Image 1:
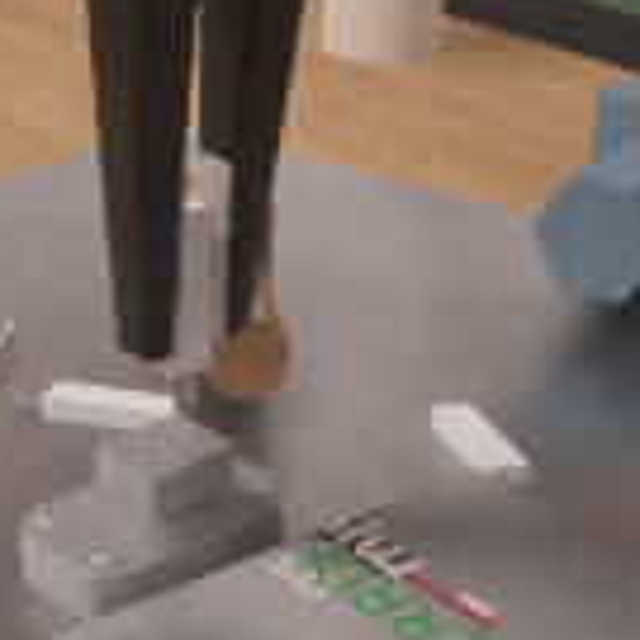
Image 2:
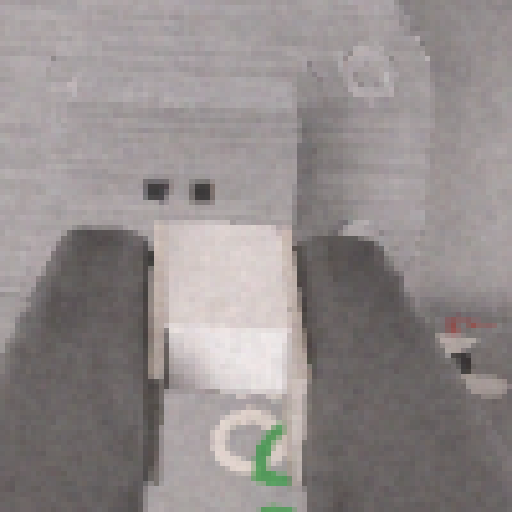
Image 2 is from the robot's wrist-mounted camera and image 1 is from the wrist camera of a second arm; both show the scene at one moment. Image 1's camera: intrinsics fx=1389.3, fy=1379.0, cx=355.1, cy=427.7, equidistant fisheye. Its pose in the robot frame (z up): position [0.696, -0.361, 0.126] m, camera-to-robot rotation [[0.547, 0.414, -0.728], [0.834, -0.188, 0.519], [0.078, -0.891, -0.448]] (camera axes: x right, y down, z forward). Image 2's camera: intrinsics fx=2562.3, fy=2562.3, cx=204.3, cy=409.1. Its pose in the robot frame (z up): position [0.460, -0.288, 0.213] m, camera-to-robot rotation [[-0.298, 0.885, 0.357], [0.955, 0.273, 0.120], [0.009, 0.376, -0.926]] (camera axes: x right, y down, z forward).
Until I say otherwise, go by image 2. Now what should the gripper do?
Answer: Tilt the gripped plug's tail end 4° away from the camera, pivoting on its tip. Shift the gripped plug 2.9 mm left and 1.1 mm towards the camera. Then guide it straight in.
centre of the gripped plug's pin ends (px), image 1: (185, 409)
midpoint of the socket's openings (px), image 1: (166, 444)
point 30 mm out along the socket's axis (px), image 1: (170, 272)
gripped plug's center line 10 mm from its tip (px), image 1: (183, 352)
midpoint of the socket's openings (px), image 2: (179, 192)
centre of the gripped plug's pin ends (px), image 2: (217, 228)
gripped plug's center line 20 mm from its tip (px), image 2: (222, 300)
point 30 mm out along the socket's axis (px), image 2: (179, 324)
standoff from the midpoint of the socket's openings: 5.9 mm
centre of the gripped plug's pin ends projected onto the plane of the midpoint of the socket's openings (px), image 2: (216, 205)
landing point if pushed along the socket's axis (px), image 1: (184, 441)
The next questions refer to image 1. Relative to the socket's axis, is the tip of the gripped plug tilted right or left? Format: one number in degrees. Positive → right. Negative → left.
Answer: +3
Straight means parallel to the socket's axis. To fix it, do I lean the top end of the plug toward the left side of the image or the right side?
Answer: Right side
